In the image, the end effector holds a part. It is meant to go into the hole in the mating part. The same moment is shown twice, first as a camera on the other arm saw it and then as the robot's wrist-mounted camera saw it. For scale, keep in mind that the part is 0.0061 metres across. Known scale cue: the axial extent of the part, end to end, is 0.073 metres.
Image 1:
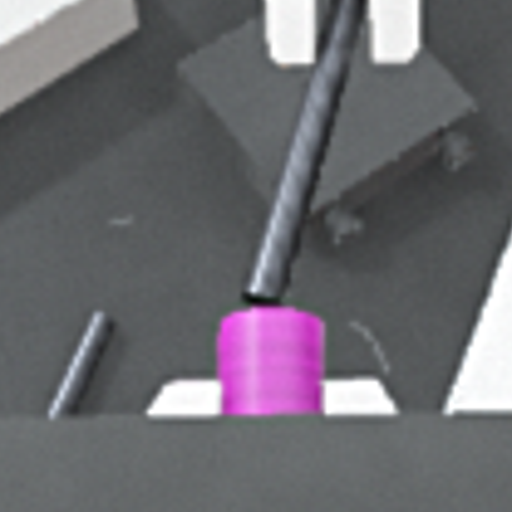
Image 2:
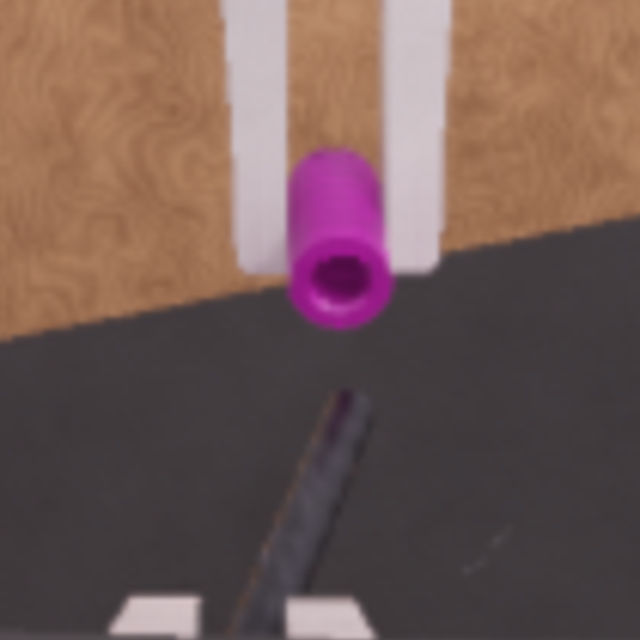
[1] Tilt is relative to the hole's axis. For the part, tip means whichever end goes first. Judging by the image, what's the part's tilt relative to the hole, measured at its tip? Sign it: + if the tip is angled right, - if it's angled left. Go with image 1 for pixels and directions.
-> -16°
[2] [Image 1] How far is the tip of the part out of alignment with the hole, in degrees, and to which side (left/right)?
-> 16 degrees, left
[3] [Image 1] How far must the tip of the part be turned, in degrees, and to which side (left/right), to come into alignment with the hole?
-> 16 degrees, right
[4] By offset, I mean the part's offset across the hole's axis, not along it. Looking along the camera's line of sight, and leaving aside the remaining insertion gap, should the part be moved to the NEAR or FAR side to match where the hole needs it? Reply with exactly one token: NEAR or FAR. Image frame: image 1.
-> NEAR
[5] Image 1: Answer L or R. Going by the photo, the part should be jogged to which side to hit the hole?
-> R
